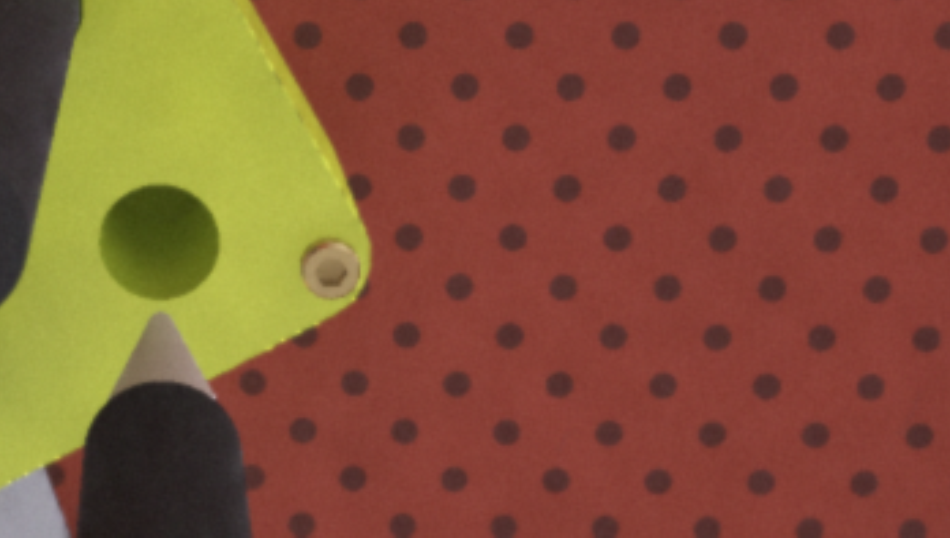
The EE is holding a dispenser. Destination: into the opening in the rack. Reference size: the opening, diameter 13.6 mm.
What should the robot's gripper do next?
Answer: It's lined up and straight, so slide it straight in.
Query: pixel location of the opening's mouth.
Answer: (159, 242)
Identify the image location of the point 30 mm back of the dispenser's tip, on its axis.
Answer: (163, 493)
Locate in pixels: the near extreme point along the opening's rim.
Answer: (158, 184)
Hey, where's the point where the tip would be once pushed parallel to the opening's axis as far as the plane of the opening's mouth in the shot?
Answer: (159, 242)
